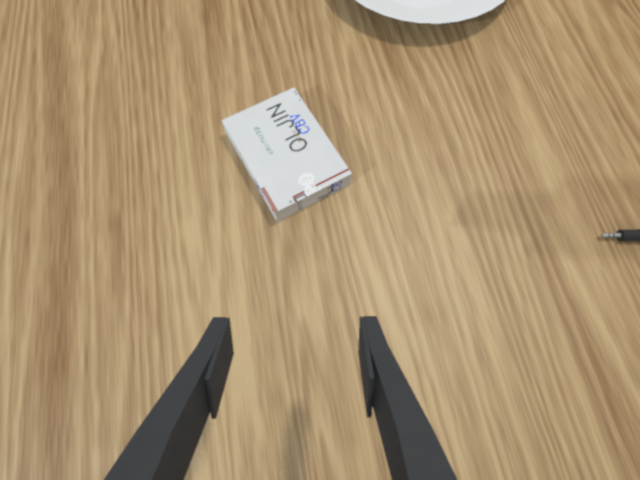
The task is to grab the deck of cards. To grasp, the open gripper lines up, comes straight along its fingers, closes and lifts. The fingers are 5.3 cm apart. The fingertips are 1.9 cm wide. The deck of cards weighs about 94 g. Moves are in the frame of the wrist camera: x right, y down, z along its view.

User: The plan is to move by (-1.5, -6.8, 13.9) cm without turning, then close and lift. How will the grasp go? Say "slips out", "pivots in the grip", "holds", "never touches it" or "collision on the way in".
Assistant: slips out
